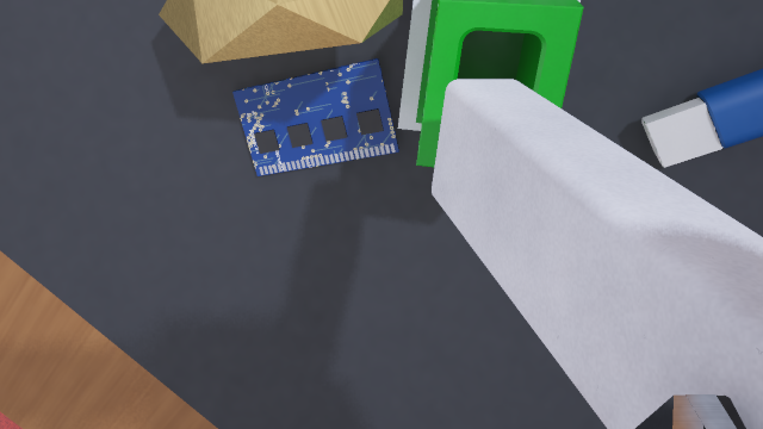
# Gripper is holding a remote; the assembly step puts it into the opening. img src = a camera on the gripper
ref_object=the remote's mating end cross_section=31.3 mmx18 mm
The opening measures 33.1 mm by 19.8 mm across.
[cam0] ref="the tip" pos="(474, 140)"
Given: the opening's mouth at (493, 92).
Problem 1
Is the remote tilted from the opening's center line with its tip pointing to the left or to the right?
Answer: Left

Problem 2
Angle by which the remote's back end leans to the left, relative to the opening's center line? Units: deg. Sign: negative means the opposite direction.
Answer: -18

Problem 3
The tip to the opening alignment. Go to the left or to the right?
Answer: Right

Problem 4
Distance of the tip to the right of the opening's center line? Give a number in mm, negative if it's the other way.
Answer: -5.9

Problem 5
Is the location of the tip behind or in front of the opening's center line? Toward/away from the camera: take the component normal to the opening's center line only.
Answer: Behind

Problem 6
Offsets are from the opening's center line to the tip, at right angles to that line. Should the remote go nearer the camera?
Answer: Yes

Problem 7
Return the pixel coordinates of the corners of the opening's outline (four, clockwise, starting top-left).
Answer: (464, 30), (544, 35), (521, 152), (447, 144)

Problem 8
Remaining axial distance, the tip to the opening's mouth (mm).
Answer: 27.1 mm

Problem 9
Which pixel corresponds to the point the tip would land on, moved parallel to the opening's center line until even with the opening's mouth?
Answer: (471, 107)

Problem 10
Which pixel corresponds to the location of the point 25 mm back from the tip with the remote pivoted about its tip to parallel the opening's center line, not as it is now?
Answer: (476, 179)
